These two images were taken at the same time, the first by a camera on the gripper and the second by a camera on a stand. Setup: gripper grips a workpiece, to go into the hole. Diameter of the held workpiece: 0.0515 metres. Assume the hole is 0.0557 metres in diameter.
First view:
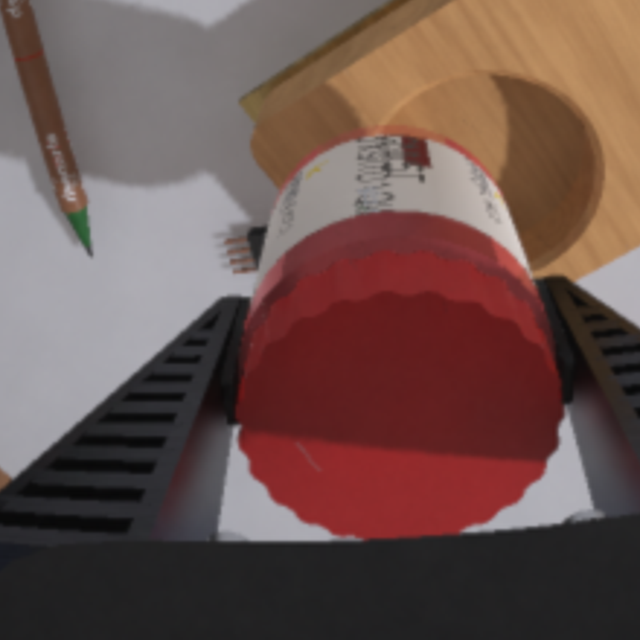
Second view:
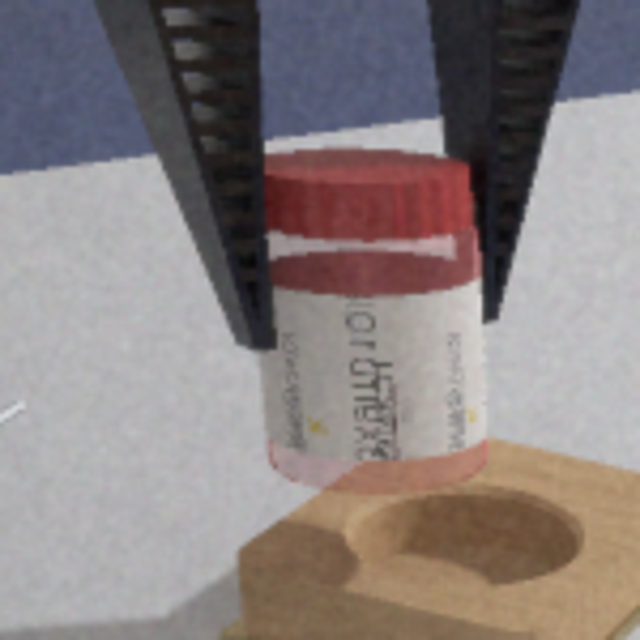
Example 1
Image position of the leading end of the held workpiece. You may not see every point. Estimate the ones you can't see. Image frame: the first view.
[389, 234]
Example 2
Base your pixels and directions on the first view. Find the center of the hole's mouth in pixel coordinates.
[483, 184]
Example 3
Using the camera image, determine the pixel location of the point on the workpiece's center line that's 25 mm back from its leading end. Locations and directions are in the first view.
[392, 290]
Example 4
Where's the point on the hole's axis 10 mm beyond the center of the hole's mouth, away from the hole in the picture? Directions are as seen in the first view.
[487, 206]
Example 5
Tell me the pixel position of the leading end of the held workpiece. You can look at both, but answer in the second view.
[379, 465]
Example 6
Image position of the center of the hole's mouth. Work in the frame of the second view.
[465, 533]
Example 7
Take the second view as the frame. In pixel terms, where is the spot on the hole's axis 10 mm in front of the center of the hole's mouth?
[465, 495]
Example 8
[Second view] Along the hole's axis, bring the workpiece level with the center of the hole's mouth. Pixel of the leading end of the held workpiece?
[384, 549]
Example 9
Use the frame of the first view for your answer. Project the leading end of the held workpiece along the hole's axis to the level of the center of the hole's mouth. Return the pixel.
[390, 183]
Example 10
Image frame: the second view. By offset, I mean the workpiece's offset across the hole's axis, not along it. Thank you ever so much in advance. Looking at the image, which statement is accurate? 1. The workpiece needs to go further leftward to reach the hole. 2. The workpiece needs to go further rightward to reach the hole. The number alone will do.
2
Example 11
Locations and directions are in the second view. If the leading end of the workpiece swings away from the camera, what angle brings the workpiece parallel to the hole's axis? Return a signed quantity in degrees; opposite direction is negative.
8
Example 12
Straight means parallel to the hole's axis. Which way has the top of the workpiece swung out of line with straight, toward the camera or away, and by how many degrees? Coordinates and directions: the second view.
Away from the camera, 8°
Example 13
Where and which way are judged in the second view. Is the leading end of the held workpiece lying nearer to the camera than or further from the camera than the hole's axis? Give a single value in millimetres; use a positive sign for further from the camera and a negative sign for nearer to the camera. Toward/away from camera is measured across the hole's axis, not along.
-10
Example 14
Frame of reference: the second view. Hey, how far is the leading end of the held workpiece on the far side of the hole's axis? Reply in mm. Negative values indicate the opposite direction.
-10
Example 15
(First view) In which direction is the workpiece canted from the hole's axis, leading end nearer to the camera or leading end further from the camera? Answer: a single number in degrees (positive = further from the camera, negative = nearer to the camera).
7
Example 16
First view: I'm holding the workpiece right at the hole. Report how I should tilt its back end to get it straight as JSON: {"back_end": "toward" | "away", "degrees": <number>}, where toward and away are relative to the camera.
{"back_end": "away", "degrees": 7}
